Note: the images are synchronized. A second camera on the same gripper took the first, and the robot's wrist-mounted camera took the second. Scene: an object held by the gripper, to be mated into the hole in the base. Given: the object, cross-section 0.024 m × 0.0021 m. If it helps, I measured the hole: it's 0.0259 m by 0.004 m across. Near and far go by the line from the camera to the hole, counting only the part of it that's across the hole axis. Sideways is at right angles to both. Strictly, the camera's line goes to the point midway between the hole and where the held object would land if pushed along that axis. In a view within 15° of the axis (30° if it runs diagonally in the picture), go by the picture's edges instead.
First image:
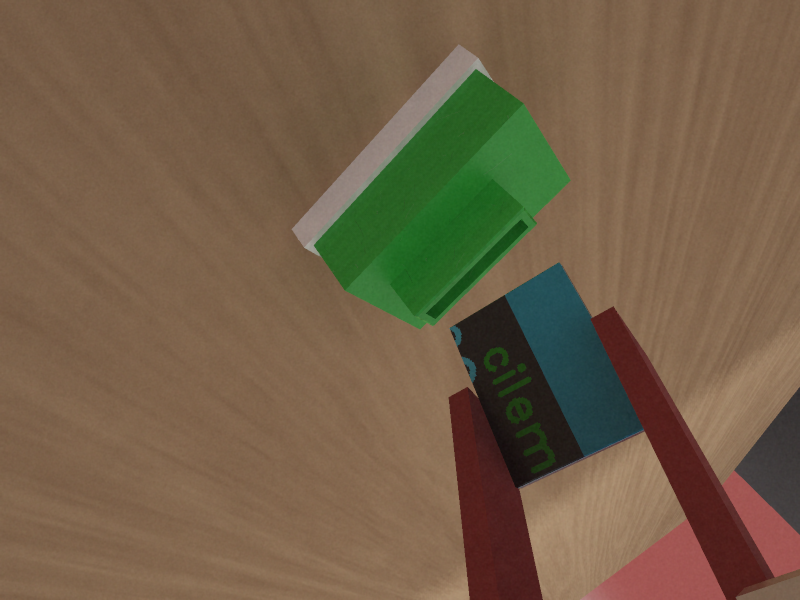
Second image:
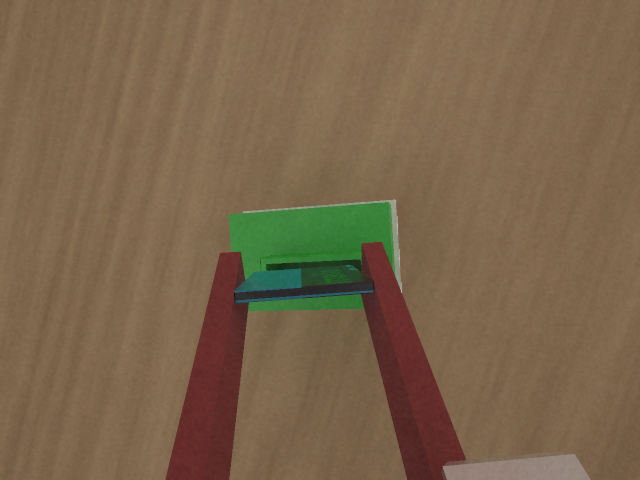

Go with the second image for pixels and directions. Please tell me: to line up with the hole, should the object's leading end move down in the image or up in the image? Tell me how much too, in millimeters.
0.0 mm
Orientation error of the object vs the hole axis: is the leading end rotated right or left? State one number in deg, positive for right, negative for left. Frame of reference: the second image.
-15
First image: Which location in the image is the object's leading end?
[504, 297]
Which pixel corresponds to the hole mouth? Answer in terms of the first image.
[476, 270]
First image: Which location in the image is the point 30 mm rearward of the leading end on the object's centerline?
[577, 446]
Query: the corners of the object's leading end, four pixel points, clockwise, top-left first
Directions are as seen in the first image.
[449, 327], [559, 261], [562, 265], [454, 330]
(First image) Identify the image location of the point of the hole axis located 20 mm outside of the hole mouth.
[542, 341]
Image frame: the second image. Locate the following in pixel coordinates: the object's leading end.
[303, 272]
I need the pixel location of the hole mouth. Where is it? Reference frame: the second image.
[312, 269]
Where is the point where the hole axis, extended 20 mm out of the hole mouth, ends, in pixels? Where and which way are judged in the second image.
[291, 278]
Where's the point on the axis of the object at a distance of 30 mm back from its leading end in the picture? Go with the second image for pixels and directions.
[304, 290]
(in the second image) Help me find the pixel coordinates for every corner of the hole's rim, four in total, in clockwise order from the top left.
[265, 264], [360, 259], [361, 274], [266, 278]
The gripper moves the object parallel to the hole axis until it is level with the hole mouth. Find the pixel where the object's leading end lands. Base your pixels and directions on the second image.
[311, 269]
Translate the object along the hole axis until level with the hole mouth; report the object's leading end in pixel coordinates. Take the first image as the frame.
[478, 269]
